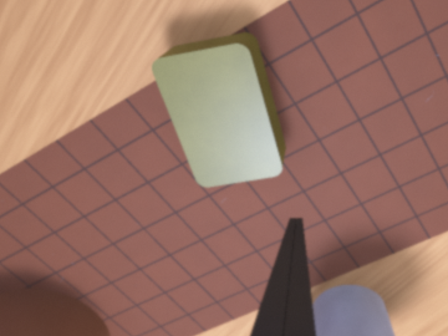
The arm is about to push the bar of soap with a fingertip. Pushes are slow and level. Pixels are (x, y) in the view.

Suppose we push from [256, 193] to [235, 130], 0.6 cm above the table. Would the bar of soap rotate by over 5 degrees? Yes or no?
No
